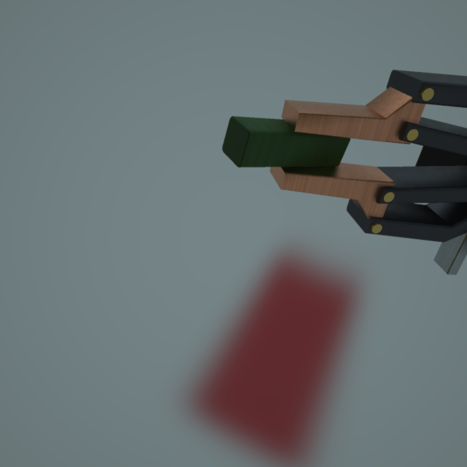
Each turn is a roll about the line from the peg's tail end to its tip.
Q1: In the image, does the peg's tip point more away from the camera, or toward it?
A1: Toward
